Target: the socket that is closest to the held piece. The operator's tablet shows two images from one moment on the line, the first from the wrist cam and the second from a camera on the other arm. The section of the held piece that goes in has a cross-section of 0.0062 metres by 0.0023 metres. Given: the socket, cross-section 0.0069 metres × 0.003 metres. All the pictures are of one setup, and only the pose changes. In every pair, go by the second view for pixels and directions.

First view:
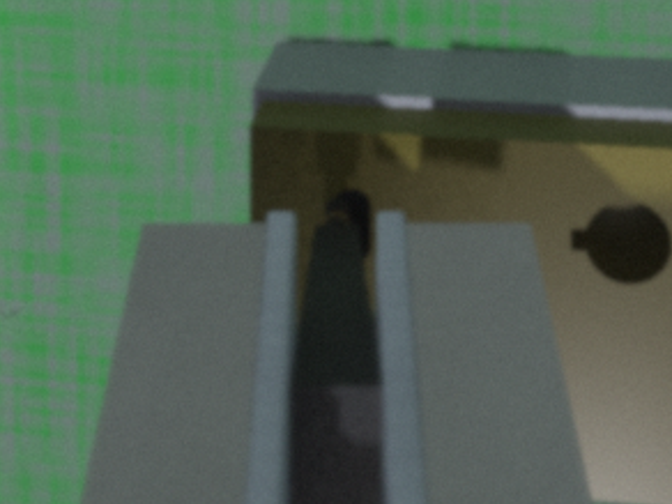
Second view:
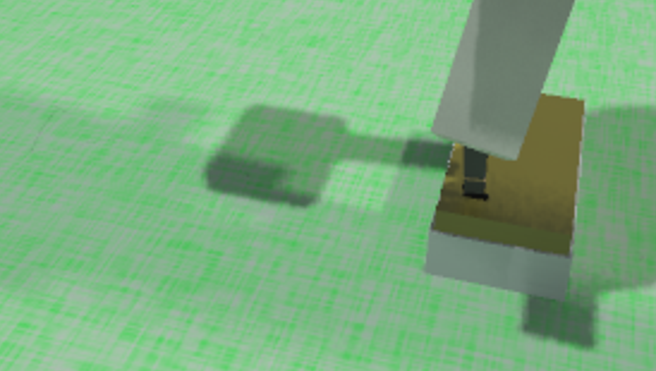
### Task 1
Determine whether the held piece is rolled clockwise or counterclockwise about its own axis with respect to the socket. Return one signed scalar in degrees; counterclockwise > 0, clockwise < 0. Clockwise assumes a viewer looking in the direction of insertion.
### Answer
0

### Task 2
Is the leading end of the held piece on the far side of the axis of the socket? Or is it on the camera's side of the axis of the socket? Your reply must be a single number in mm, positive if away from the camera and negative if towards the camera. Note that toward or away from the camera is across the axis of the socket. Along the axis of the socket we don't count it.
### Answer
-1

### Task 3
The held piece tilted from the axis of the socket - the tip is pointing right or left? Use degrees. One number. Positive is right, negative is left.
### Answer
+3

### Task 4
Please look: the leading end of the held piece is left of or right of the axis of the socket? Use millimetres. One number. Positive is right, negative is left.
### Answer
-1

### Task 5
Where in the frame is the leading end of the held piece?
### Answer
[473, 191]

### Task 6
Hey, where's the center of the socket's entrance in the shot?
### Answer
[476, 195]

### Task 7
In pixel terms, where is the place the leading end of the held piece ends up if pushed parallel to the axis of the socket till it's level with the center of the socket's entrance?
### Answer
[472, 197]

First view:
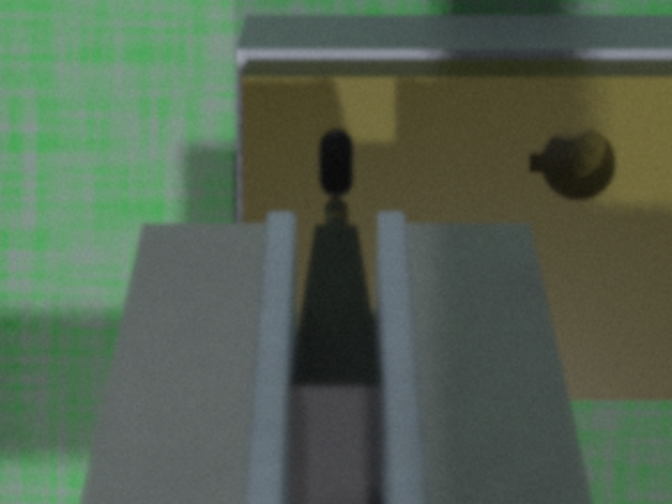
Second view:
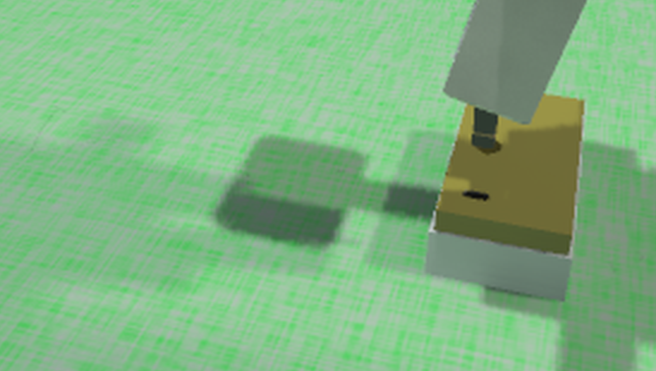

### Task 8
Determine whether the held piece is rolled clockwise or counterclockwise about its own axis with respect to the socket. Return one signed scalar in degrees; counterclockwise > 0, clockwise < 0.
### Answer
0

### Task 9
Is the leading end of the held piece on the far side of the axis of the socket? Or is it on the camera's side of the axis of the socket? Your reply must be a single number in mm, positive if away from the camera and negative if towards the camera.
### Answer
0

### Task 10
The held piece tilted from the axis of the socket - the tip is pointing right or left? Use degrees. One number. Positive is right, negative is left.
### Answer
0

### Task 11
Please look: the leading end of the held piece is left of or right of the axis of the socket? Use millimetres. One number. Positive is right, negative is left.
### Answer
0

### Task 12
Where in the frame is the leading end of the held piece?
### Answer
[482, 145]

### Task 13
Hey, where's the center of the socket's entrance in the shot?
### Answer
[476, 195]

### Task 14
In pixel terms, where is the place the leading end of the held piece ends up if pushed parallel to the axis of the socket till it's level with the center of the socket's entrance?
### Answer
[476, 195]
